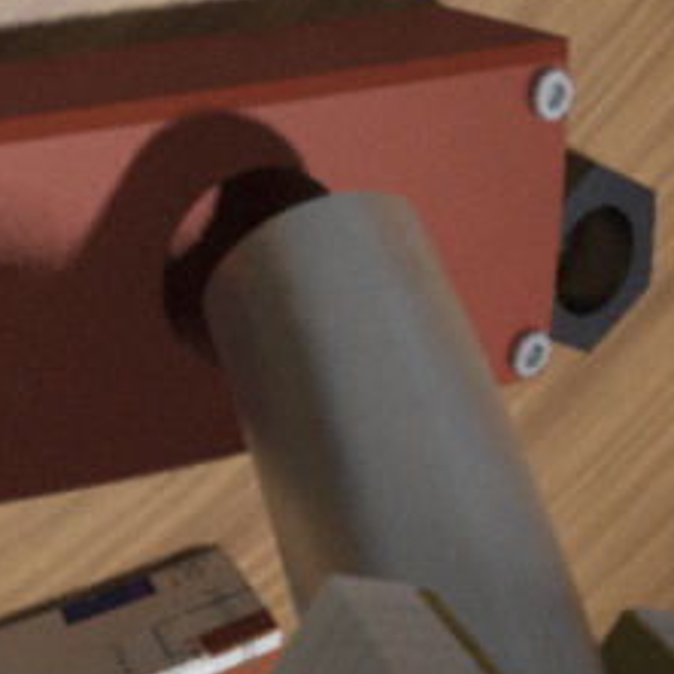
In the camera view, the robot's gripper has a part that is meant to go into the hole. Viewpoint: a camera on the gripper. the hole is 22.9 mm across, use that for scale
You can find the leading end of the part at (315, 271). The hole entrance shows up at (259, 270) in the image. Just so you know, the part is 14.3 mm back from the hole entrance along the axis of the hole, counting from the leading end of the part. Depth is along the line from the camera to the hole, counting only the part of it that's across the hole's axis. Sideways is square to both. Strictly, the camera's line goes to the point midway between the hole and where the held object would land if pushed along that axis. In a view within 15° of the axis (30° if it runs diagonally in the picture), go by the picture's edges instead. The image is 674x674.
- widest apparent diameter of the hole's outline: 215 px
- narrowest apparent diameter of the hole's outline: 172 px
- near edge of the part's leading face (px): (243, 238)
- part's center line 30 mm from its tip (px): (421, 559)
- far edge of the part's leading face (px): (376, 300)
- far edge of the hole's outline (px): (325, 319)
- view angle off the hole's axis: 34 degrees
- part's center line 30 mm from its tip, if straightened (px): (499, 408)
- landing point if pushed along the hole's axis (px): (250, 225)
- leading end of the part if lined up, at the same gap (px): (322, 320)
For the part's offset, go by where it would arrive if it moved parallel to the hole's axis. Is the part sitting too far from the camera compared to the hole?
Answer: No
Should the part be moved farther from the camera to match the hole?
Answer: Yes
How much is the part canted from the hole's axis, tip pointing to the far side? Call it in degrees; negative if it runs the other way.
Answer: -19
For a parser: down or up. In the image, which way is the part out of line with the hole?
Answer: up
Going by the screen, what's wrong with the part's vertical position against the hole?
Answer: It's high
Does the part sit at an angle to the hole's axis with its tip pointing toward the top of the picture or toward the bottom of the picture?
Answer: up
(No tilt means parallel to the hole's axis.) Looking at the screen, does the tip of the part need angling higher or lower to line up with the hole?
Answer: Lower
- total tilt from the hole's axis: 32 degrees
